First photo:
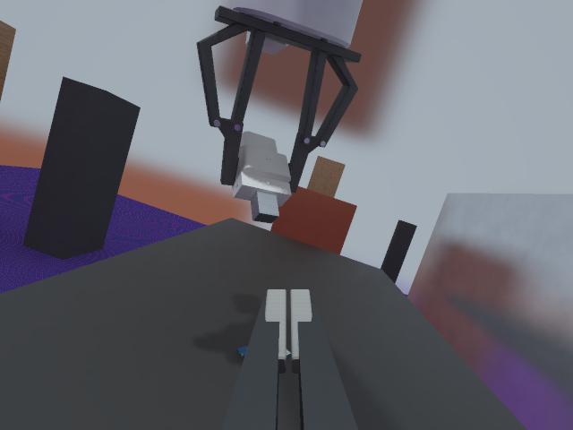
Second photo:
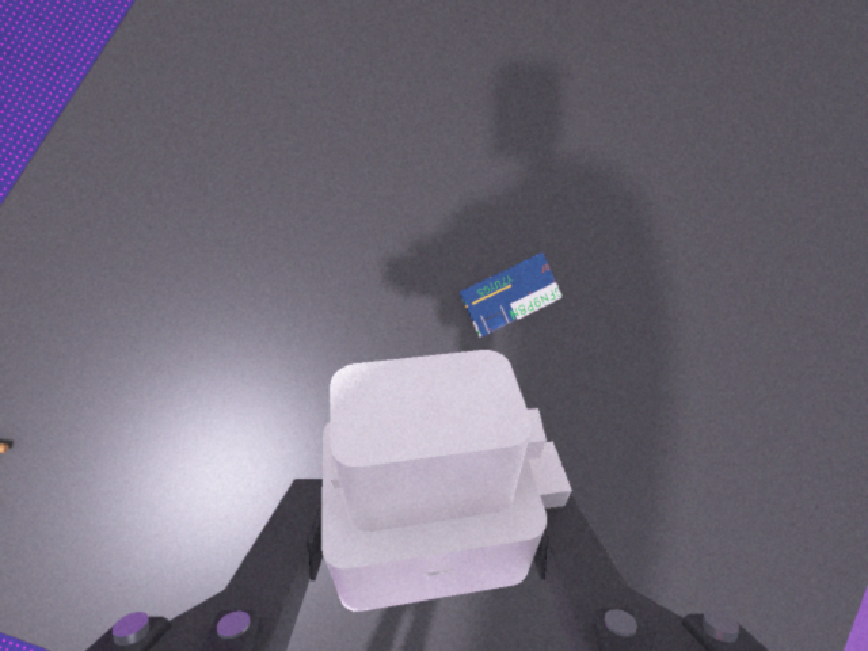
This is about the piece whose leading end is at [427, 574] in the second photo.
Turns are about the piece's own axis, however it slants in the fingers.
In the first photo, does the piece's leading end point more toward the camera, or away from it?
Toward
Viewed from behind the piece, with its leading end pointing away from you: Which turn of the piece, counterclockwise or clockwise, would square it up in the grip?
Clockwise
